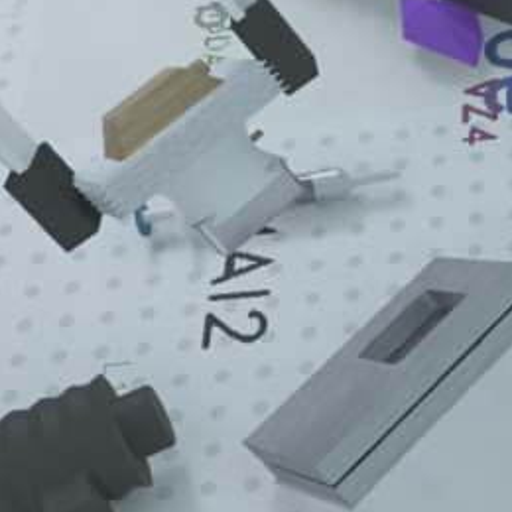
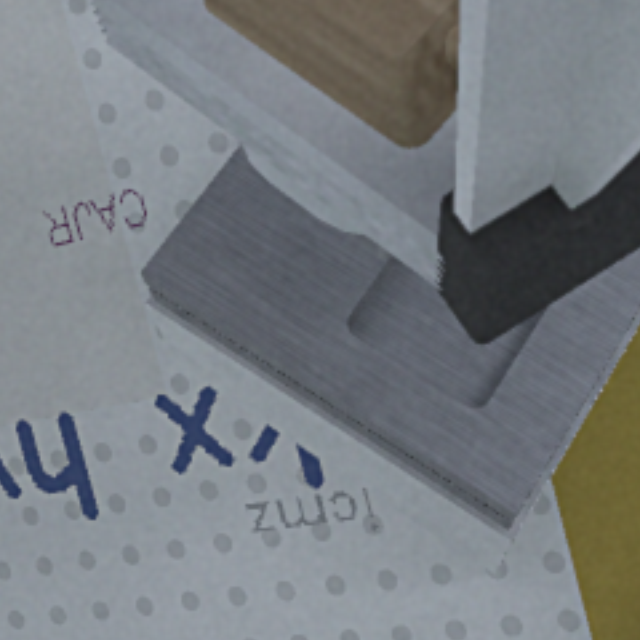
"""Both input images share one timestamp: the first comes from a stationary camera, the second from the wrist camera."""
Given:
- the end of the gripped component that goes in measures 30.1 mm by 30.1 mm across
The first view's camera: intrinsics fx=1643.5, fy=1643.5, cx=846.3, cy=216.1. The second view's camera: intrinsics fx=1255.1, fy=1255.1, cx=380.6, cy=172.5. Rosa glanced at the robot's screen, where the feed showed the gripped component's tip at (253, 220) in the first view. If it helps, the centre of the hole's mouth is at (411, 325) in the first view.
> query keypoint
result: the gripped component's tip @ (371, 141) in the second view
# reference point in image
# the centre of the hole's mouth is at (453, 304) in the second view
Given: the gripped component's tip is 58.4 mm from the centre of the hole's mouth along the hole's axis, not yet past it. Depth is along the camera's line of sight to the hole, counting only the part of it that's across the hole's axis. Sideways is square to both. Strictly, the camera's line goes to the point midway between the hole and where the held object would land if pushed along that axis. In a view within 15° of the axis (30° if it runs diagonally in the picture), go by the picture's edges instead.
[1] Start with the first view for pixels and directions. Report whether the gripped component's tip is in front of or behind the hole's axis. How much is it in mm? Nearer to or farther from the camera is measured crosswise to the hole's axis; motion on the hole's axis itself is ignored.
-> 7.1 mm in front
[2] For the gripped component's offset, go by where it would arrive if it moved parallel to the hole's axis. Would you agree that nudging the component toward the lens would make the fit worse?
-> Yes
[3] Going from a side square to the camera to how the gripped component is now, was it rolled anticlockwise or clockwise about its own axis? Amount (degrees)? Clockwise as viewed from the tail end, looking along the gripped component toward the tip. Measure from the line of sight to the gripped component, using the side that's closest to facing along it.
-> 9° anticlockwise
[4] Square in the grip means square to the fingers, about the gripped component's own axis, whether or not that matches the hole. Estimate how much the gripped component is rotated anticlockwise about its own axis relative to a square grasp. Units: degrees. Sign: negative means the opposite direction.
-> 19
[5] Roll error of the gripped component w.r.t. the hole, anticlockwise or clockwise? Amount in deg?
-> 6° clockwise
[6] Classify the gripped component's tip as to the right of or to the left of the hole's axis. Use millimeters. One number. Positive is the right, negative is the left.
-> -14.6
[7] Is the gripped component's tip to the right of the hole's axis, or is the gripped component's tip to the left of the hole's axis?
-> left
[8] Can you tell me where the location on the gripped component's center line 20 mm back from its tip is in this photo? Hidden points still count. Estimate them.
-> (207, 167)
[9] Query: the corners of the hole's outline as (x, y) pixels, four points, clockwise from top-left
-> (355, 357), (425, 289), (469, 293), (396, 365)
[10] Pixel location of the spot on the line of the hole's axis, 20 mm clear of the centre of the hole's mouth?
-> (371, 278)
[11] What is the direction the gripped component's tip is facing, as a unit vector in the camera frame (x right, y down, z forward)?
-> [0.51, 0.75, 0.43]
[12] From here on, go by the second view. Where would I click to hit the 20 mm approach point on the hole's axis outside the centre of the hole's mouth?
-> (458, 267)
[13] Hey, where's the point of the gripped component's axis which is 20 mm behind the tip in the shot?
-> (369, 76)
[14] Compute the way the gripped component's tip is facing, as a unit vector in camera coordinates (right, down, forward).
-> [0.01, 0.43, 0.90]
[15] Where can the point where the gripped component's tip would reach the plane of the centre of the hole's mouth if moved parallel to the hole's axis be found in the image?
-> (375, 275)
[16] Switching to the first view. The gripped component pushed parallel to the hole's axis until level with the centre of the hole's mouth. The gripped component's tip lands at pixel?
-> (379, 362)
